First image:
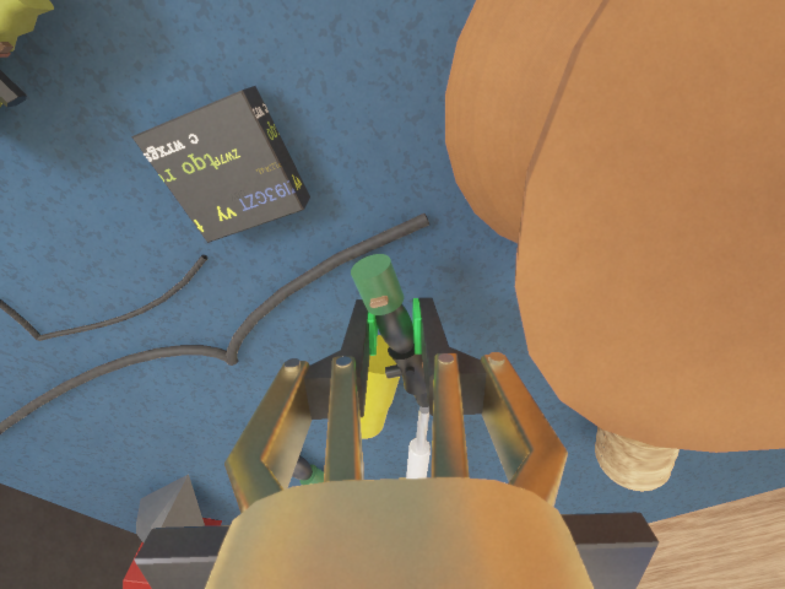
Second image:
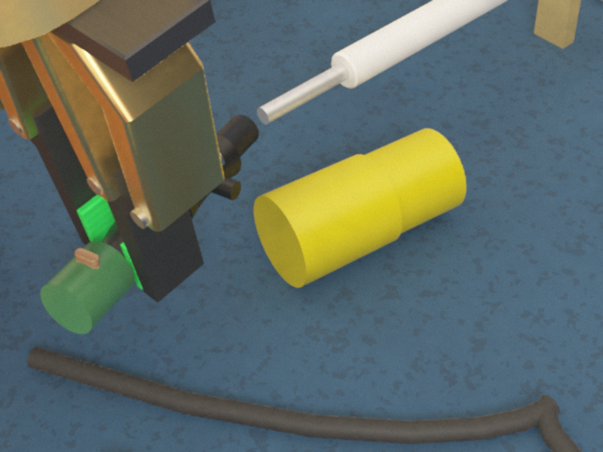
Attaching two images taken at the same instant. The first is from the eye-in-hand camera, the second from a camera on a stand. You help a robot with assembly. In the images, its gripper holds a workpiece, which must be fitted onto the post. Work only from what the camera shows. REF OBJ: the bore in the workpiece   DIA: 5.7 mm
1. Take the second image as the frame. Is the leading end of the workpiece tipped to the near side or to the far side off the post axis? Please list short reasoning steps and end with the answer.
If it were straight, the workpiece would be seen about 62° from end-on
It's seen about 48° from end-on
Its rear end leans 62 - 48 = 14° to the near side, so its leading end points to the far side
So: far side
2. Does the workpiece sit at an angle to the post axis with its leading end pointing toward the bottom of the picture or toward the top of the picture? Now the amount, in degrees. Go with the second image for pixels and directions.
12° up
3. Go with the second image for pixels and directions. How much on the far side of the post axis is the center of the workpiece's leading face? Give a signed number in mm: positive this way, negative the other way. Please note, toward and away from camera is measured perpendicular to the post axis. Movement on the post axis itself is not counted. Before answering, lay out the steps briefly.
The second image: leading end at x=245, y=128, post at x=262, y=116
The first image: leading end at x=426, y=399, post at x=424, y=409
Let g be the gap along the axis, d the offset away from the second image's camera, and s the offset downward in the second image
s ≈ 0.6 mm
In the second image it looks 6.0 mm out along the axis: 0.88 g + 0.48 d = 6.0
In the first image it looks 0.2 mm across the axis (right is positive): 0.57 d - 0.82 s = 0.2
Solving: g = 6.2 mm, d = 1.2 mm
So: 1.2
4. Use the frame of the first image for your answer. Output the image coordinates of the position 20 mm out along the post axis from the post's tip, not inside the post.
x=428, y=382
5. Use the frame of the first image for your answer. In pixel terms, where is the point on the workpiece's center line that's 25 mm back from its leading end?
x=412, y=366
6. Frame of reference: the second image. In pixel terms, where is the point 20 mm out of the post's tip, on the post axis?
x=207, y=146
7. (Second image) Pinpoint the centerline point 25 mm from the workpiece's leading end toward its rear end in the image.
x=197, y=177
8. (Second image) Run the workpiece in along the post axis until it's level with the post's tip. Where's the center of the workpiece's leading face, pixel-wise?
x=262, y=118
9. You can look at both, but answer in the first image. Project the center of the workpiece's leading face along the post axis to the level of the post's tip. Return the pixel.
x=425, y=407
